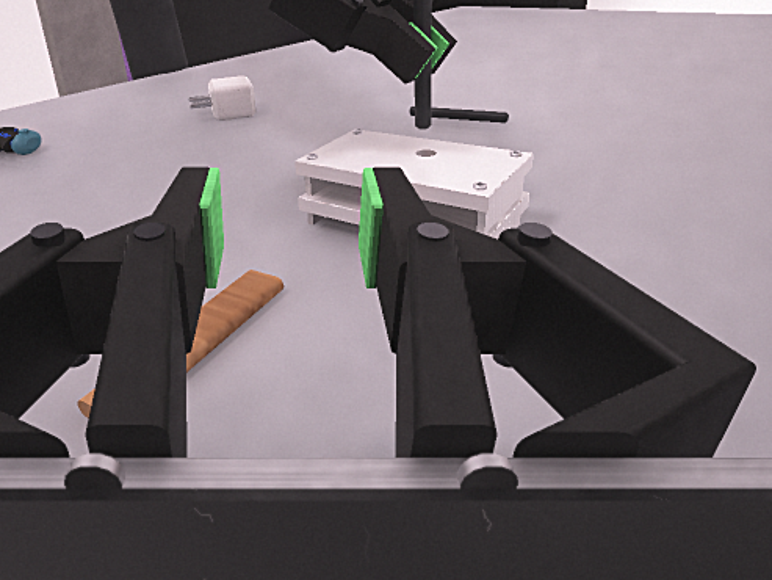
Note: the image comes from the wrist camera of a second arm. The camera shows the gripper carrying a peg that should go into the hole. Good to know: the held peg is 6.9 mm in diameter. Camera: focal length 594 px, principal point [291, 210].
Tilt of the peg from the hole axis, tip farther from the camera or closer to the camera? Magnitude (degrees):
Closer, 0.6°

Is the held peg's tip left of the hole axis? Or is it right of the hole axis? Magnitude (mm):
Left, 1.3 mm

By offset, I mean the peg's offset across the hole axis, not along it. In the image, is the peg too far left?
Yes
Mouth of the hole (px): [426, 153]
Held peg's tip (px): [423, 127]
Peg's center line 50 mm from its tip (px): [422, 5]
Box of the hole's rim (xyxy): [415, 149, 436, 156]
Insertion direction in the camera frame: [0.08, 0.91, 0.41]
